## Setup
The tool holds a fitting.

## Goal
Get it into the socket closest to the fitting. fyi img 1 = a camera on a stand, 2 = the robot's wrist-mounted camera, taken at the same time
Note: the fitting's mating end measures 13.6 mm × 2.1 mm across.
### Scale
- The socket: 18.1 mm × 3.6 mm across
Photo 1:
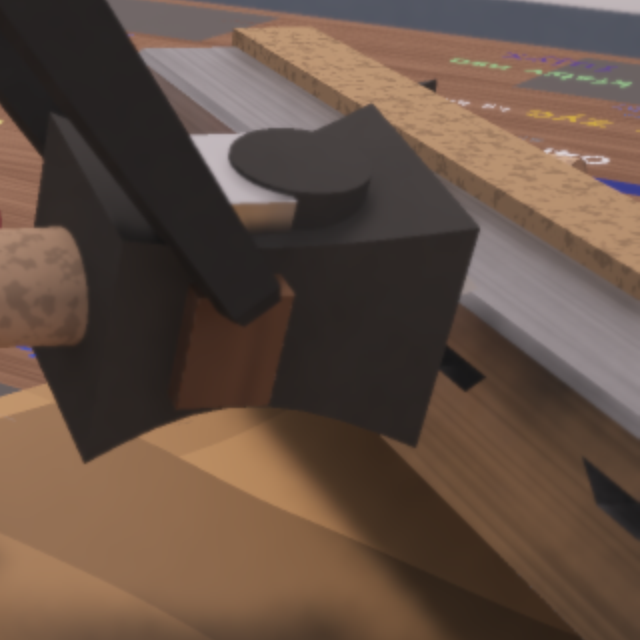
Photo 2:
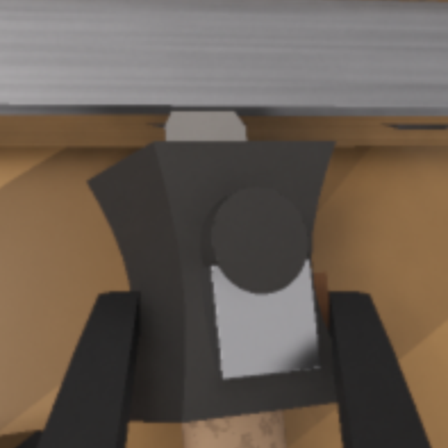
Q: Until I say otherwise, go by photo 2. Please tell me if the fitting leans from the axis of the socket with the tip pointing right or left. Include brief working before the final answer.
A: Tip at [201, 112]
50 mm back along its center line: [234, 433]
If it were straight, that would be at [216, 435]
The difference has a component of 18.1 px right
At about 6.5 px/mm, that's 18.1 / 6.5 = 2.8 mm
Its tail end leans asin(2.8 / 50) = 3° that way, so its tip points left
Answer: left
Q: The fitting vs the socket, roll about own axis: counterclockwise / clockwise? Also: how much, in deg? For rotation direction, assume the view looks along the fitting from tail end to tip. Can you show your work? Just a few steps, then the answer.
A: Across its tip, its midline runs from [171, 112] to [230, 112]
Matched to the socket, that would run from [169, 114] to [233, 110]
So it's rolled about 14° clockwise
Answer: 14° clockwise
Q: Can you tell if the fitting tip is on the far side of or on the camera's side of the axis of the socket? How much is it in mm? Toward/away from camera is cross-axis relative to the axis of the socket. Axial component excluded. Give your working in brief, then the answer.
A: Photo 2: tip at [201, 112], socket at [195, 126]
Photo 1: tip at [457, 270], socket at [451, 364]
Let g be the gap along the axis, d the offset away from photo 2's camera, and s the offset to the right in photo 2
s ≈ 1.1 mm
In photo 2 it looks -2.0 mm out along the axis: 0.98 g + 0.22 d = -2.0
In photo 1 it looks -10.9 mm across the axis (down is positive): 0.99 d + 0.16 s = -10.9
Solving: g = 0.5 mm, d = -11.2 mm
Answer: 11.2 mm to the camera's side
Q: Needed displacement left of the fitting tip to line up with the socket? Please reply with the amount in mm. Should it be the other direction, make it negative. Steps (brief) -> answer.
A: Tip at [201, 112], socket at [195, 126]
Gap along the axis ≈ 0.5 mm
Pushed straight in, it lands at [201, 109]
Its miss has a component of 6.8 px right
Scale that way ≈ 6.25 px/mm
Offset = 6.8 / 6.25 = 1.1 mm
Answer: 1.1
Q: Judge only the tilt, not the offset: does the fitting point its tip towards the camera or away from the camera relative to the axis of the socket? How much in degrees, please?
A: 1° towards
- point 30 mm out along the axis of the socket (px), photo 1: [199, 370]
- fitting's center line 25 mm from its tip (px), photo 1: [248, 278]
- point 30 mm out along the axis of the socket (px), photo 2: [203, 307]
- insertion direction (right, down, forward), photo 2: [-0.05, -1.00, 0.03]
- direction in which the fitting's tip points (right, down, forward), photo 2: [-0.10, -0.99, 0.02]
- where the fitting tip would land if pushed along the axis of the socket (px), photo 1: [460, 270]
